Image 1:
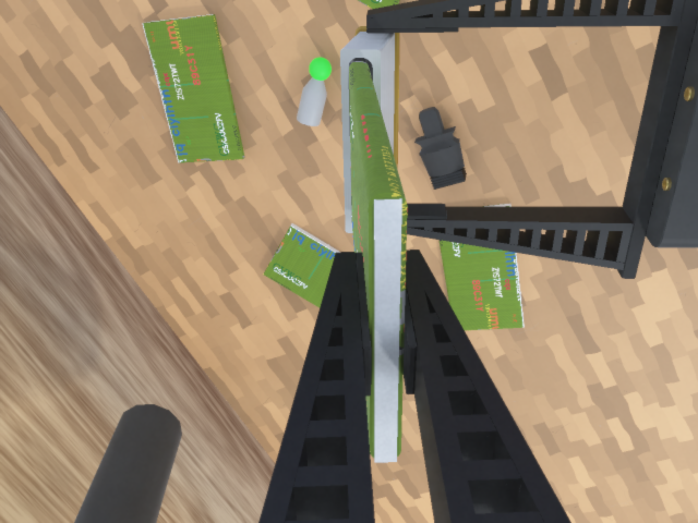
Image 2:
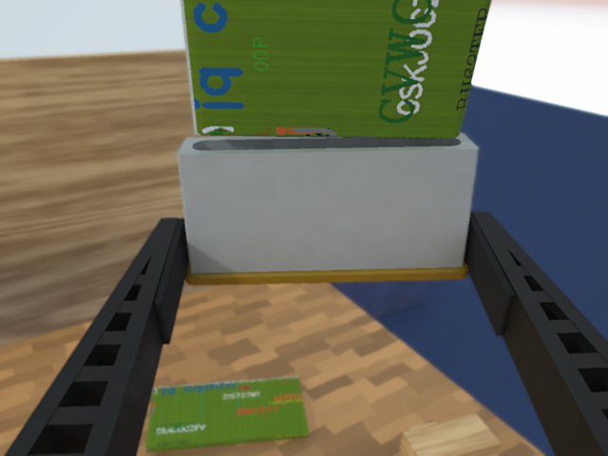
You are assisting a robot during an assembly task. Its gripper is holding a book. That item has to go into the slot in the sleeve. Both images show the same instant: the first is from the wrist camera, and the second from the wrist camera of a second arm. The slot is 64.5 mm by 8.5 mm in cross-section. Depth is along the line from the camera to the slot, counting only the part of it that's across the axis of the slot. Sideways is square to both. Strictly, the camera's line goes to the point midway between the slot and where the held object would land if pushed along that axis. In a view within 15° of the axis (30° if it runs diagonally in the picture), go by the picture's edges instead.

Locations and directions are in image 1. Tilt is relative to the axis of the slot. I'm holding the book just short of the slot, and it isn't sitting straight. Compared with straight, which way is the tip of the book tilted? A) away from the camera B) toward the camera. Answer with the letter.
A
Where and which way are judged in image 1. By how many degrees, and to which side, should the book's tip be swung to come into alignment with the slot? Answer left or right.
11 degrees, right
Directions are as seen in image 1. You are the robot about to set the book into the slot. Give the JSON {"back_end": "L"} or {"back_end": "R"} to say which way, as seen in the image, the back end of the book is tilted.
{"back_end": "R"}
